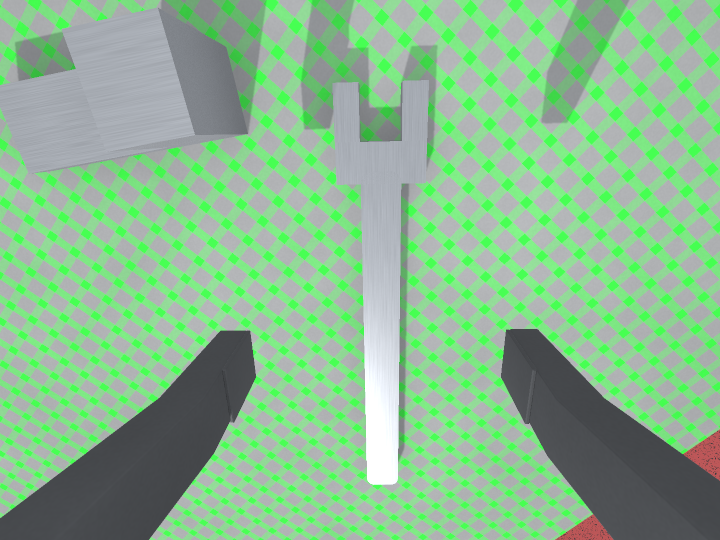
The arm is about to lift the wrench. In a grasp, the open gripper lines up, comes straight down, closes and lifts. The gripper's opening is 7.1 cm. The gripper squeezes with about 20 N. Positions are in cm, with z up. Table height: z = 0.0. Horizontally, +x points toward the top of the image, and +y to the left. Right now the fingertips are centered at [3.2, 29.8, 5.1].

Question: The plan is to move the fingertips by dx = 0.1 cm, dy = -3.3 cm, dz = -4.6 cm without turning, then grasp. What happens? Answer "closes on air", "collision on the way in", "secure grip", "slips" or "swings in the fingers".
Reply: collision on the way in

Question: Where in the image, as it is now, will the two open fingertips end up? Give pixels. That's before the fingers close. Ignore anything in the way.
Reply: [371, 291] and [554, 289]
